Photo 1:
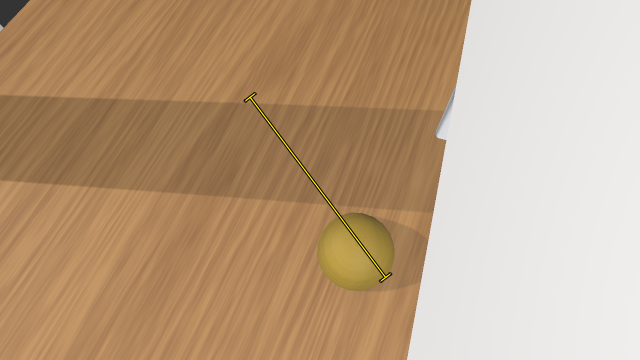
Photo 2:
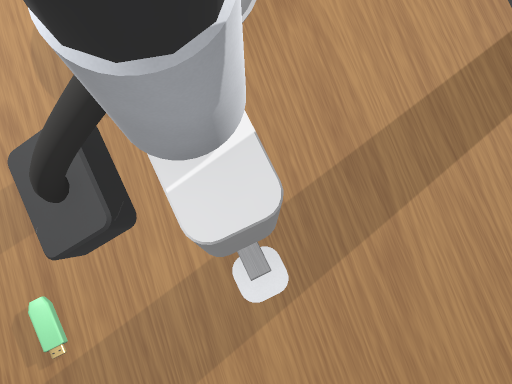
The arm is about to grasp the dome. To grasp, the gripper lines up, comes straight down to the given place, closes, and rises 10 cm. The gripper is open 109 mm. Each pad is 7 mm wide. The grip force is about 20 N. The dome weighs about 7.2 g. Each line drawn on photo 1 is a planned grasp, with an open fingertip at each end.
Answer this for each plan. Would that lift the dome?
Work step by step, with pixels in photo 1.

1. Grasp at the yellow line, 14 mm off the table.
Open fingertips: [250, 97] and [385, 277]
Way in: clear.
The fingers overlap it by 3 mm from their tips.
They meet a corner or a slope.
That's too steep for friction to hold.
Answer: No
